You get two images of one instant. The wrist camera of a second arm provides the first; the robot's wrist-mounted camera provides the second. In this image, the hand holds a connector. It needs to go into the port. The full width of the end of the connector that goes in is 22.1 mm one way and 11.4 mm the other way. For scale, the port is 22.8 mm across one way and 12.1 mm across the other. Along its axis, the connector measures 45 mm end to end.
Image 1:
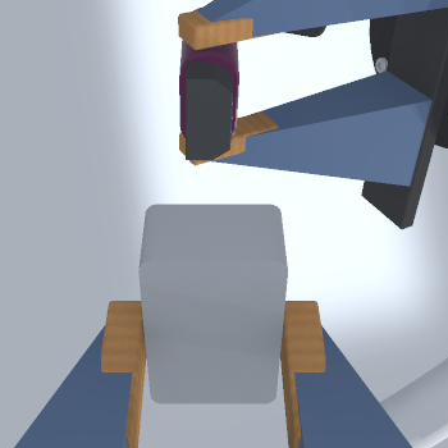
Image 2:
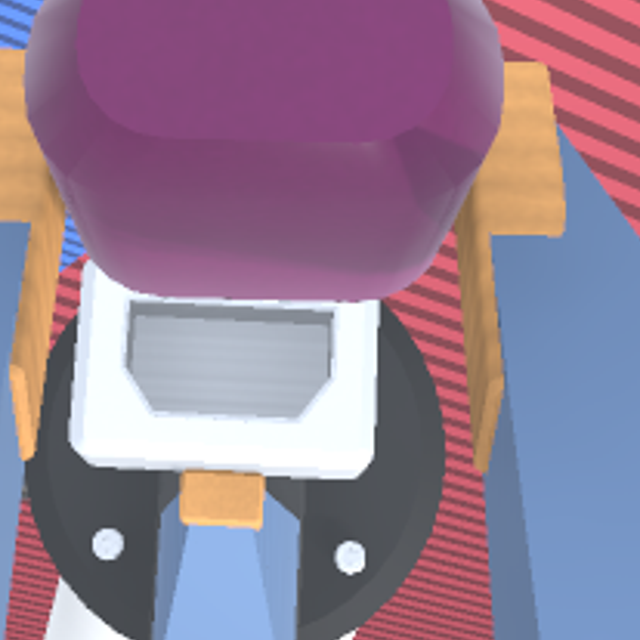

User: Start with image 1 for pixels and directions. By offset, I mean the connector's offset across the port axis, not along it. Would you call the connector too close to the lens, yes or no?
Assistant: No
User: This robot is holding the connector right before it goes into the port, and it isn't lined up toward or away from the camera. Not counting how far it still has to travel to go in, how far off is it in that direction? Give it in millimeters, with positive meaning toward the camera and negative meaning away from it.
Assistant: -3.1 mm
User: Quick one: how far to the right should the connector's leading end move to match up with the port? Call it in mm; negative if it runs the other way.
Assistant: 1.4
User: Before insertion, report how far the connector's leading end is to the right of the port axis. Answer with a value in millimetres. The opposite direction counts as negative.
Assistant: -1.4
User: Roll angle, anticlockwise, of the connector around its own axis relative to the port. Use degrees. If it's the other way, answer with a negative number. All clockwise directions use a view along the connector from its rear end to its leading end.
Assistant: 1
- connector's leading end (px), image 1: (208, 122)
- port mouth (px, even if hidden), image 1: (214, 276)
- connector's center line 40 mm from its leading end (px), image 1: (209, 52)
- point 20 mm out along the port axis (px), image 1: (214, 211)
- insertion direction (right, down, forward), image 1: [0.00, 0.69, -0.73]
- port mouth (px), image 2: (228, 359)
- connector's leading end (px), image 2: (260, 227)
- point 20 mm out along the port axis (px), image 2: (226, 330)
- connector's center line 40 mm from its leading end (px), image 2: (264, 67)
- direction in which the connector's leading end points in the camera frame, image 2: [0.00, 0.29, 0.96]
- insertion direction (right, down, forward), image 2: [0.00, 0.29, 0.96]
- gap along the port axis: 61.2 mm
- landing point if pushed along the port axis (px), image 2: (257, 349)
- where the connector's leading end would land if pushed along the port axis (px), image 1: (207, 289)
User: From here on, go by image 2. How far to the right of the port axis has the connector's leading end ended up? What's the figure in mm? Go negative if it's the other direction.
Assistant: 3.2
